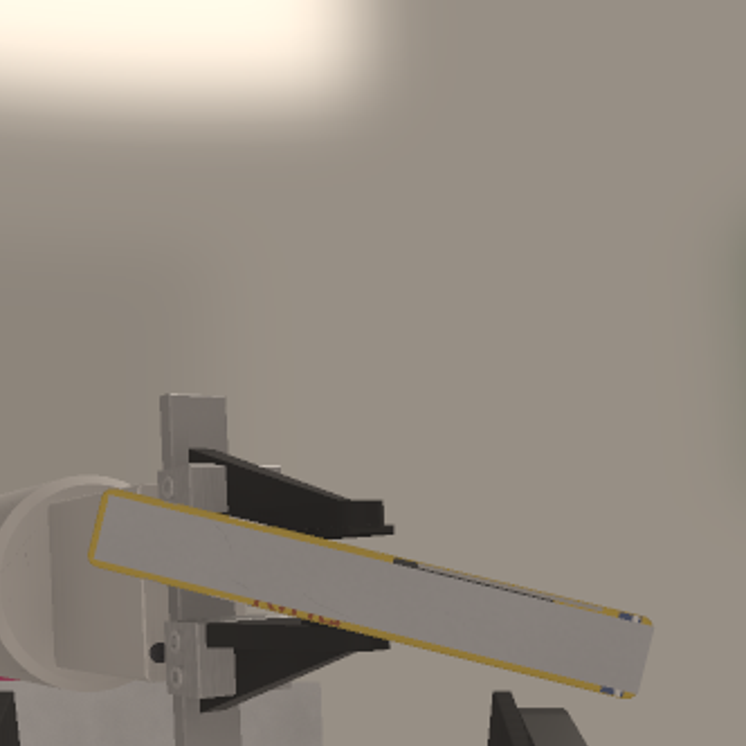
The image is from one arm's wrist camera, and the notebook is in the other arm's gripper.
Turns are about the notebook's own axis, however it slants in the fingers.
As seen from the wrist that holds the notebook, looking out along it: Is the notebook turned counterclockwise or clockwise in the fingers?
Counterclockwise
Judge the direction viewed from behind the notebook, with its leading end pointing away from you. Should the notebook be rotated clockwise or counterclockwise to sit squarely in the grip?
Clockwise
